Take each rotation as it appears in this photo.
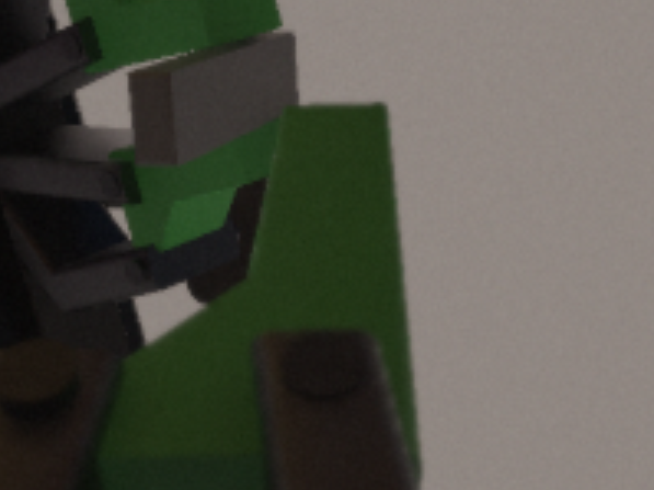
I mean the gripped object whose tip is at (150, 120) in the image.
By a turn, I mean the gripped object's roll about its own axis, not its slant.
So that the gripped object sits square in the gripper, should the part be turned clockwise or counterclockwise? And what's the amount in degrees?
12° counterclockwise
